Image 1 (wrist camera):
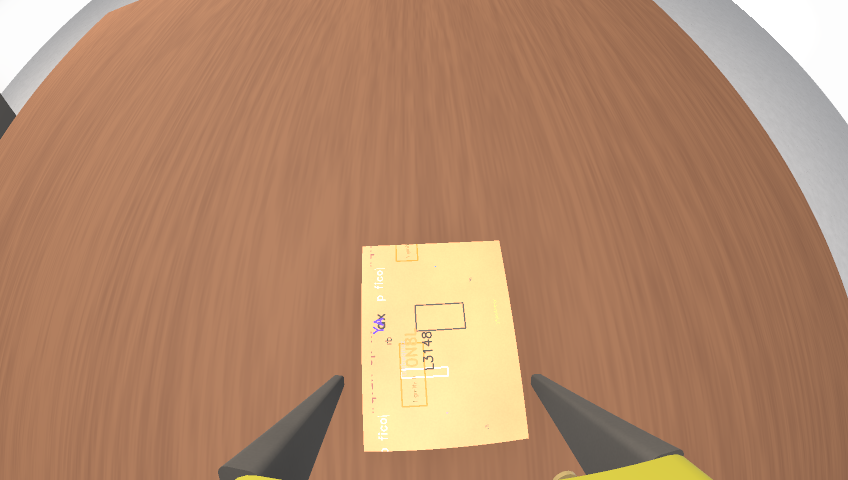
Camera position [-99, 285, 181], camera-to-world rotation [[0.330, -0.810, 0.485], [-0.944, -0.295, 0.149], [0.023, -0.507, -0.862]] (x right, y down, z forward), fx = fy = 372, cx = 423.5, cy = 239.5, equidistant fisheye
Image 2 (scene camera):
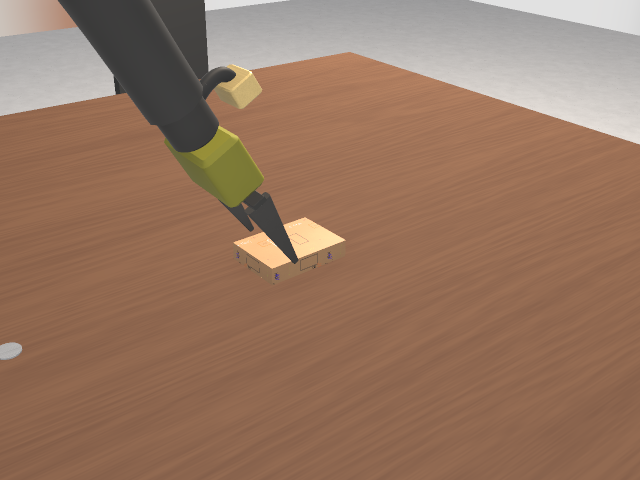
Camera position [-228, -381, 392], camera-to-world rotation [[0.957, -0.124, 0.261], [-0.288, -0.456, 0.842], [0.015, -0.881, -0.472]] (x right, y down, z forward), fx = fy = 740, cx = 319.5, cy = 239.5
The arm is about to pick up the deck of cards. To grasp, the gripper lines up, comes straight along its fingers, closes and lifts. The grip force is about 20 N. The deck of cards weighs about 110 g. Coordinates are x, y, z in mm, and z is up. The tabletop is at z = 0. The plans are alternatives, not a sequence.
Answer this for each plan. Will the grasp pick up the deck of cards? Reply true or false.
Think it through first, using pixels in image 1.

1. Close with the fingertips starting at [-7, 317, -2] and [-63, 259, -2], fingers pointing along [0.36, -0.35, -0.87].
Open fingertips: [415, 255] and [488, 385]
Their height above the table: -2 mm
Way in: a finger hits the deck of cards at [470, 399].
Answer: false

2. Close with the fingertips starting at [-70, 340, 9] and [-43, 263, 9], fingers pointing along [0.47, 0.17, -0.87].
Open fingertips: [327, 339] and [496, 341]
Their height above the table: 9 mm
Way in: a finger hits the deck of cards at [508, 353].
Answer: false

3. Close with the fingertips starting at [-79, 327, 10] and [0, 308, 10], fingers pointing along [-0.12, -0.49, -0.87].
Open fingertips: [343, 364] and [435, 238]
Their height above the table: 10 mm
Way in: clear.
The fingers overlap it by 13 mm from their tips.
They meet a corner or a slope.
That's too steep for friction to hold.
Answer: false
